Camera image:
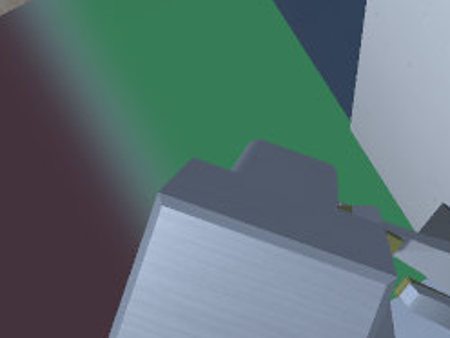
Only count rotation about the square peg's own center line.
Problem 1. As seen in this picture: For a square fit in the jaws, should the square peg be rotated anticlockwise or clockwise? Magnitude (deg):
20° anticlockwise
